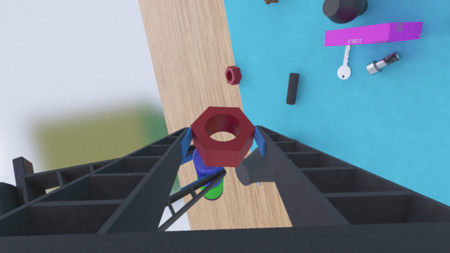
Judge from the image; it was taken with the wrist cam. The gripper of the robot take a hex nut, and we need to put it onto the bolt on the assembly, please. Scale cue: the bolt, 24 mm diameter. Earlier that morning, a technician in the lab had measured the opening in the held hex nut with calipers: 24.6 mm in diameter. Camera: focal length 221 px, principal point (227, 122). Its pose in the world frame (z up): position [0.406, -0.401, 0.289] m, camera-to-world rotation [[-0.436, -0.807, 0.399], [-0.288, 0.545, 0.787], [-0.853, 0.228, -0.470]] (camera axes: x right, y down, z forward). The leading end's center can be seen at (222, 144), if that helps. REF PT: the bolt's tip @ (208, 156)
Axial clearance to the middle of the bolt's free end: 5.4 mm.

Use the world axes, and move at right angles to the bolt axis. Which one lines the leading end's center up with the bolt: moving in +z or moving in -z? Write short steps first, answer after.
Move right ≈ -11.3 mm, along [-0.38, -0.26, -0.89]
Move away from the camera ≈ -6.6 mm, along [0.92, -0.08, -0.37]
z: -11.3 × -0.89 + -6.6 × -0.37 = 12.5 mm
So: +z
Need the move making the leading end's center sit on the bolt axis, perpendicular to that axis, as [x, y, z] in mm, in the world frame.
[-1.8, 3.5, 12.5]
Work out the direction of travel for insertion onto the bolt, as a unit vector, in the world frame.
[-0.03, 0.96, -0.27]
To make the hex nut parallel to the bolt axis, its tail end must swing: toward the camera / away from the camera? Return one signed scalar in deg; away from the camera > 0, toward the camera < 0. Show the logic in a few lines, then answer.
Leading end at (222, 144)
20 mm back along its center line: (223, 127)
If it were straight, that would be at (223, 132)
The difference has a component of 5.7 px away from the camera
At about 1.32 px/mm, that's 5.7 / 1.32 = 4.3 mm
Its tail end leans asin(4.3 / 20) = 12° that way, so its leading end points toward the camera
So: -12
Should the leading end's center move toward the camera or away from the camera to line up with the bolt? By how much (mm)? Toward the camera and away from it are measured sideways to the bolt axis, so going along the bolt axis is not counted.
Toward, 6.6 mm
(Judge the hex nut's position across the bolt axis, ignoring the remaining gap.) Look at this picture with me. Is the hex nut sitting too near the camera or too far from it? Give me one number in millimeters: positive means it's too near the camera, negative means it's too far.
-6.6 mm
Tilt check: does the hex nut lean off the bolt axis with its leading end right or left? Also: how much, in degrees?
0 degrees
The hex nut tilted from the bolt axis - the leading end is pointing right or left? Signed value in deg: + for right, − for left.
0
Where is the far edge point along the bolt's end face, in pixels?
(207, 142)
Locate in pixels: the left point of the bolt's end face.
(193, 156)
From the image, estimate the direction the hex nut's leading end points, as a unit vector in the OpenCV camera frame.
[-0.03, 0.66, 0.75]
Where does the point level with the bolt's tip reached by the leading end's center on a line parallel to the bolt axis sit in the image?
(222, 147)
